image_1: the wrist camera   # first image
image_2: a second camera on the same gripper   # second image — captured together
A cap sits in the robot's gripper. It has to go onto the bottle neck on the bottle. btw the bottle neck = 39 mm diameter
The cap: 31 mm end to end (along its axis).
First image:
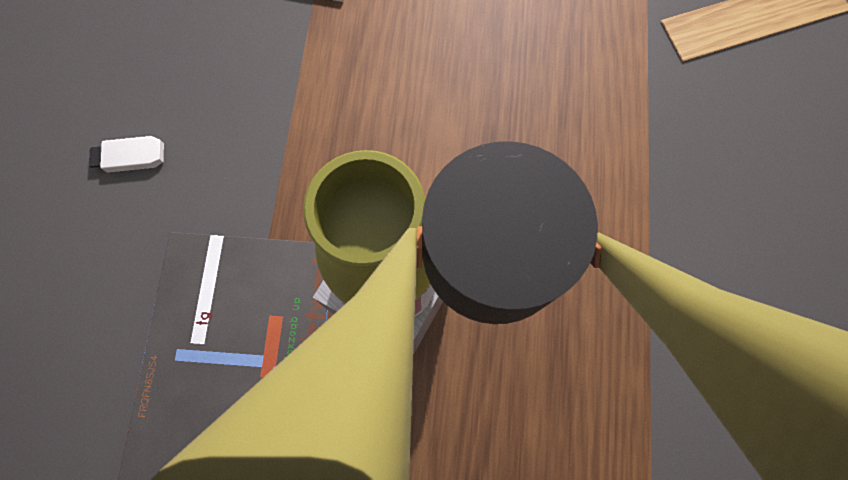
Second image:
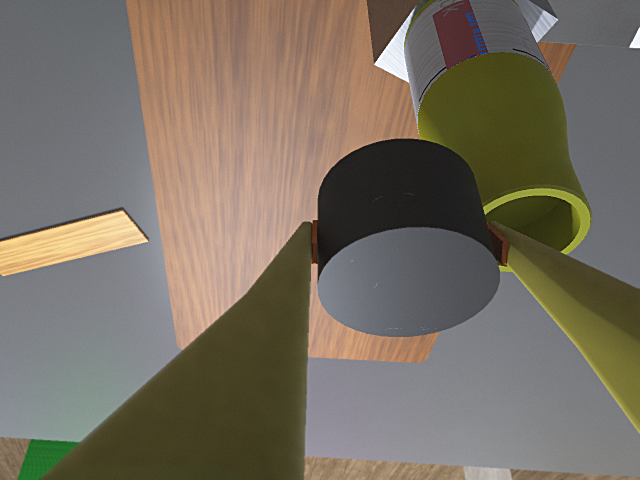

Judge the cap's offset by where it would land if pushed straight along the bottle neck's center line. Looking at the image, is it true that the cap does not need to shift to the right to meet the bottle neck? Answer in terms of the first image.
Yes
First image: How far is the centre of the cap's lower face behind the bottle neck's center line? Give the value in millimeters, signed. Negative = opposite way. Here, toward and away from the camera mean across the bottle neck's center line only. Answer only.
-14
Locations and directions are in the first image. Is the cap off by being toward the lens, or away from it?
Toward the lens, 14 mm.
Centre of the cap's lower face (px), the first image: (494, 252)
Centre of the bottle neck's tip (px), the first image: (364, 205)
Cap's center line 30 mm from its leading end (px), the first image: (509, 222)
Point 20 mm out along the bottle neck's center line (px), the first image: (356, 182)
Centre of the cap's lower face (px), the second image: (396, 200)
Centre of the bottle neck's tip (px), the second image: (524, 233)
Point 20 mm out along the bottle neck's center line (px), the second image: (542, 286)
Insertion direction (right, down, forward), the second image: [0.00, -0.74, 0.67]
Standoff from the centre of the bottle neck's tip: 2 mm
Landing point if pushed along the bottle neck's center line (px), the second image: (395, 196)
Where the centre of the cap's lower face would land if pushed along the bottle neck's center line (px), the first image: (493, 253)
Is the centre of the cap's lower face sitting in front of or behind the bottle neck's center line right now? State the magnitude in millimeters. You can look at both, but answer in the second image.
In front, 28 mm
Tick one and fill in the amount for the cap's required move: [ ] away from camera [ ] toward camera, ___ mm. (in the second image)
Away from camera, 28 mm
